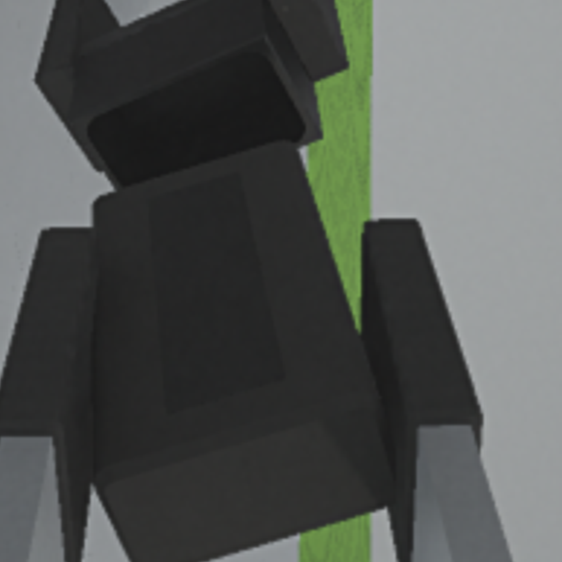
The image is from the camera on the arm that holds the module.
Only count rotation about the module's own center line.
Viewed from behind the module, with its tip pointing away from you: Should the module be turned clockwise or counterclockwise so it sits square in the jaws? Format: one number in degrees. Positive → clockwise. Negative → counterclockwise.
14
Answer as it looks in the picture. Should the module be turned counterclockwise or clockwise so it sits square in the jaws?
clockwise
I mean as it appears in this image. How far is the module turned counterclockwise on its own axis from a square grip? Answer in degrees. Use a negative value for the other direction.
14
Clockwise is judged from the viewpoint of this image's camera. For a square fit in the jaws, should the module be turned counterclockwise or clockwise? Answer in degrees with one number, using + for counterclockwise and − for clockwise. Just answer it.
-14
